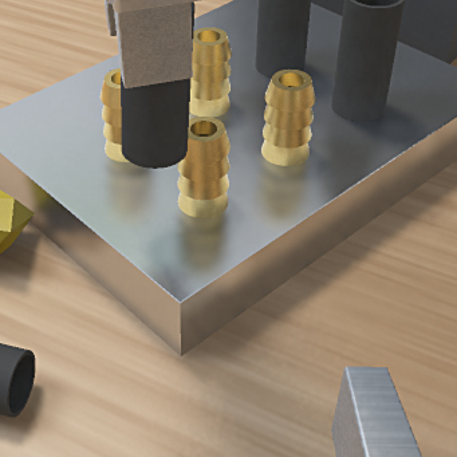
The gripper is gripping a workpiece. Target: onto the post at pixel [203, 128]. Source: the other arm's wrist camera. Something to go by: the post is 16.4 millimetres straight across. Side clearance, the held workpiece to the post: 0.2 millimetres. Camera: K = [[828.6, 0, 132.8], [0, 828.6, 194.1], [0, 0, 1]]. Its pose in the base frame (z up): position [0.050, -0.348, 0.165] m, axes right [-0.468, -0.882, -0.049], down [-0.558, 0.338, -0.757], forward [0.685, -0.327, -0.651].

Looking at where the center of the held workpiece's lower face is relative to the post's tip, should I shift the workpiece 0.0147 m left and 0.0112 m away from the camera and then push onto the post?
No. That move goes the wrong way. Tilt the workpiece's top 3.0 degrees left and 3.6 degrees towards the camera, pivoting on its leading end. Move the workpiece 0.0147 m right and 0.0112 m away from the camera. Then slide it straight on.
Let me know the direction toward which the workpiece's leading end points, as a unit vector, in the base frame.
[-0.03, 0.08, -1.00]
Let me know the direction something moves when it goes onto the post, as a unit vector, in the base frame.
[0.00, 0.00, -1.00]
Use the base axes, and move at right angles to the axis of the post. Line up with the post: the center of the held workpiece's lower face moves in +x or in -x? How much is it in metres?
+x, 0.0024 m
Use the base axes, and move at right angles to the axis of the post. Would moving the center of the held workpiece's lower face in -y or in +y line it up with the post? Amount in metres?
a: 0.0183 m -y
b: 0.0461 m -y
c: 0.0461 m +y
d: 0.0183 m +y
a
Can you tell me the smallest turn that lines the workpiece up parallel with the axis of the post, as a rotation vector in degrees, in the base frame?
[-4, -2, 0]
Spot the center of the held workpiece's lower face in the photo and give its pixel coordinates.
(154, 150)
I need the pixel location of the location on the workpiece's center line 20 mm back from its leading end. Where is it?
(155, 90)
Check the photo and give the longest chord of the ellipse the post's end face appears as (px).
42 px
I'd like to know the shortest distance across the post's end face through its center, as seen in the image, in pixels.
25 px
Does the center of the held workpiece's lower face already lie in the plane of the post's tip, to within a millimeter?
Yes
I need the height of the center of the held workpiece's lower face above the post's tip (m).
0.0009 m
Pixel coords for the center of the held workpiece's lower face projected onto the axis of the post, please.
(203, 126)
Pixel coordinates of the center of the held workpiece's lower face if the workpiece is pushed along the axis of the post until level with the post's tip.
(154, 152)
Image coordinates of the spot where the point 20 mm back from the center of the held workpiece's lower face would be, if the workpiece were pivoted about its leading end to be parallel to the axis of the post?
(151, 92)
